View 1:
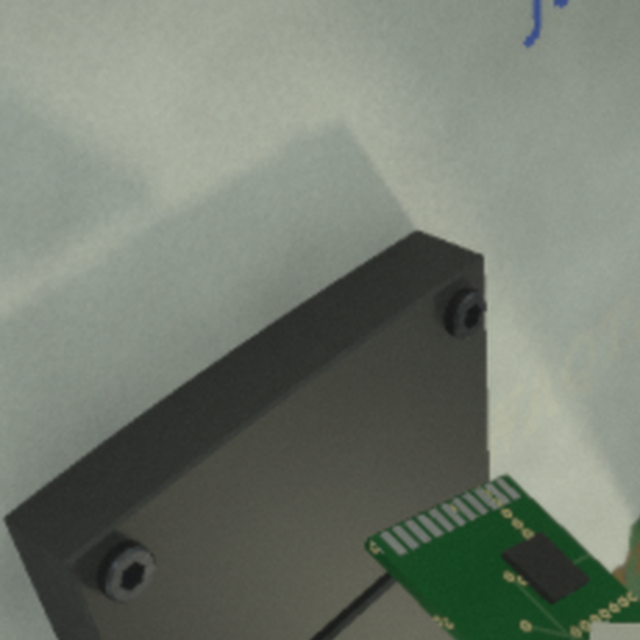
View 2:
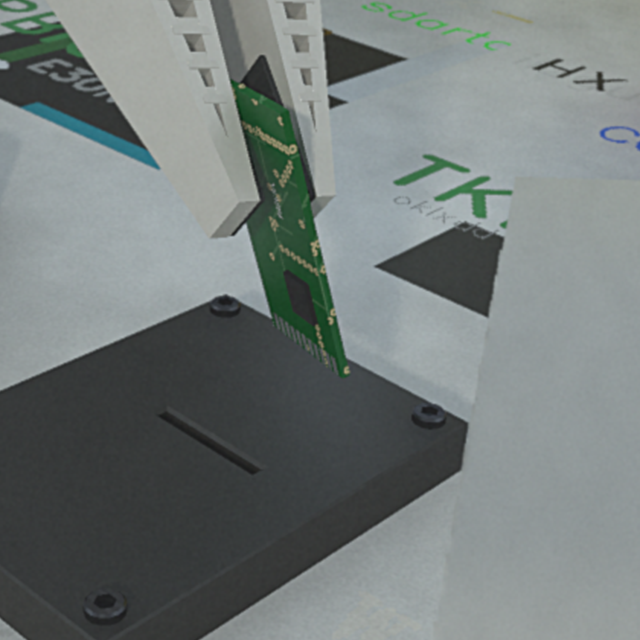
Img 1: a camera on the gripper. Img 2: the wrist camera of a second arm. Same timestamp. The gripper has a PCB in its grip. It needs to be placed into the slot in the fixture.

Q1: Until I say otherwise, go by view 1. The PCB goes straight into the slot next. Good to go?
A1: No. Swing the PCB's rear end 14 deg up in the image and 7 deg closer to the camera, pivoting on its tip. Roll it 15 deg counterclockwise, as seen from its rear end. Shift the PCB 15 mm down in the image and 16 mm farther from the camera. Then slide it straight in.
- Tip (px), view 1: x=438, y=507
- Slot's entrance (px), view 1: x=362, y=602
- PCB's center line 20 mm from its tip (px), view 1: x=553, y=621
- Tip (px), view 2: x=310, y=350
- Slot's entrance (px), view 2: x=208, y=439
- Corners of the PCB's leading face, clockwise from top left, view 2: x=273, y=326, x=280, y=322, x=350, y=375, x=342, y=379
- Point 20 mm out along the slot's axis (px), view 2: x=209, y=343
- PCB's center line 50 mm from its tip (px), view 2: x=247, y=99
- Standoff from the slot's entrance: 12 mm
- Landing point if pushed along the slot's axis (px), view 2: x=307, y=403
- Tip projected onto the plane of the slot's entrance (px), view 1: x=366, y=468

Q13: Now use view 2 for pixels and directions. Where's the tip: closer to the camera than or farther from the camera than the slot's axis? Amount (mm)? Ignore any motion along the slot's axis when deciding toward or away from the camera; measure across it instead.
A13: Farther, 13 mm

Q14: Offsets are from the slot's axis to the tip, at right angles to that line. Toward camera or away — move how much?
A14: 13 mm toward the camera.
